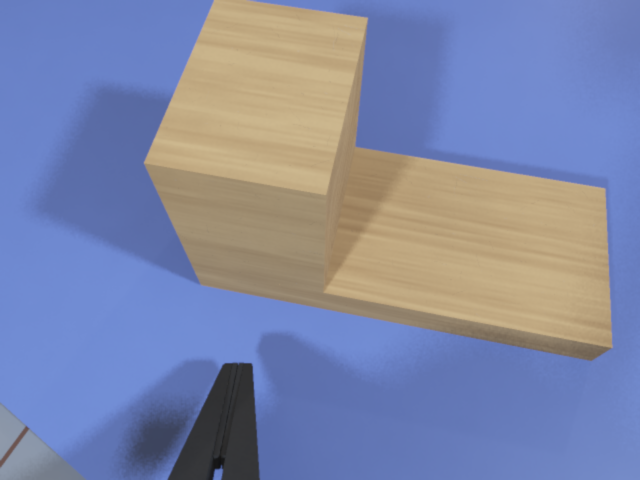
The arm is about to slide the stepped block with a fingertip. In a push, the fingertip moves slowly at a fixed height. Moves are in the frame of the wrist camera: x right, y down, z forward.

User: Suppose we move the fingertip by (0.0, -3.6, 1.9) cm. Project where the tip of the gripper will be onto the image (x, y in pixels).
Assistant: (247, 236)

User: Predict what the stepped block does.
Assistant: It slides, and turns clockwise by about 10° (seen from above).
